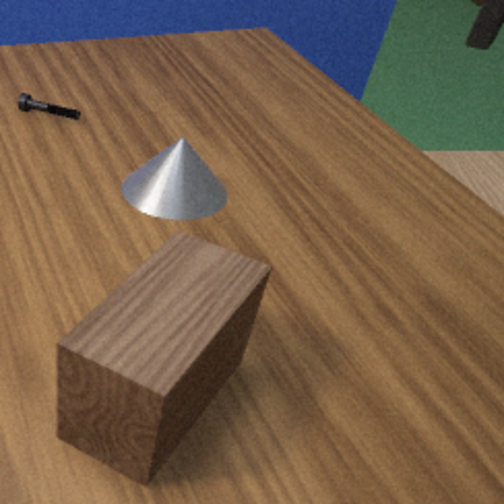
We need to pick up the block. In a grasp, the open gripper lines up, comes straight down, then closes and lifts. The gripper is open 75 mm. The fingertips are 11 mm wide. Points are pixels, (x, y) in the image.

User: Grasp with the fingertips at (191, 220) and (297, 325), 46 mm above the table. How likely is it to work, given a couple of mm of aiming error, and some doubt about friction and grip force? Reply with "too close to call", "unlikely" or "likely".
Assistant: unlikely
